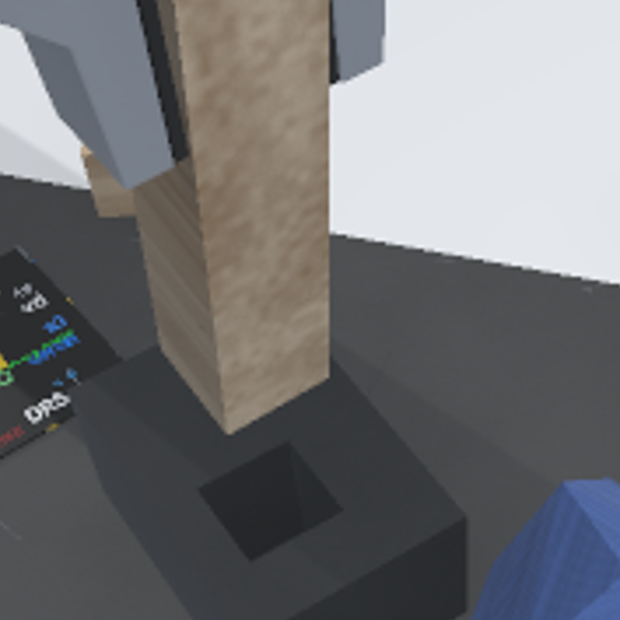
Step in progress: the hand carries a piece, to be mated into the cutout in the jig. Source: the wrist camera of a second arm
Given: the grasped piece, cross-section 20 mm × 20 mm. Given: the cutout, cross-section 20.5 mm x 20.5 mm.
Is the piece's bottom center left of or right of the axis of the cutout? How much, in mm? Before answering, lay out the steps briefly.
Bottom at (245, 363), cutout at (269, 499)
Gap along the axis ≈ 40.0 mm
Pushed straight in, it lands at (273, 502)
Its miss has a component of 3.3 px right
Scale that way ≈ 5.3 px/mm
Offset = 3.3 / 5.3 = 0.6 mm
Answer: right, 0.6 mm
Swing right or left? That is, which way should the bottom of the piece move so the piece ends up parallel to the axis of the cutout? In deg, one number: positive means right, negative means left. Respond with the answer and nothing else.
4
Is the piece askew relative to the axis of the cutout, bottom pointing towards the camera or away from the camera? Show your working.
If it were straight, the piece would be seen about 42° from end-on
It's seen about 34° from end-on
Its tail end leans 42 - 34 = 8° towards the camera, so its bottom points away from the camera
Answer: away
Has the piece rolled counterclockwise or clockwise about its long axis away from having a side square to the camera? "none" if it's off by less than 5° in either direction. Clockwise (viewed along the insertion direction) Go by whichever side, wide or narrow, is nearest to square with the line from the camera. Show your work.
Across its bottom, its midline runs from (193, 391) to (295, 335)
Square to the camera, that would run from (184, 367) to (305, 359)
So it's rolled about 29° counterclockwise
Answer: counterclockwise
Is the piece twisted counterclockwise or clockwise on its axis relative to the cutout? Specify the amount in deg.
counterclockwise, 3°
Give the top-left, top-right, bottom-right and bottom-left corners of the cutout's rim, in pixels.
(196, 489), (288, 440), (344, 510), (250, 563)
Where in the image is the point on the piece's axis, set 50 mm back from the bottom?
(225, 155)
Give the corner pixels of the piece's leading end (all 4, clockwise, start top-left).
(160, 349), (262, 294), (329, 377), (227, 435)
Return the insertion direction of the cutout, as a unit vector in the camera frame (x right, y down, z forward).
[0.01, 0.53, 0.85]
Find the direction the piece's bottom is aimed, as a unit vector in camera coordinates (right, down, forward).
[-0.08, 0.42, 0.91]
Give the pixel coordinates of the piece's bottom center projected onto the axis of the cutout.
(240, 360)
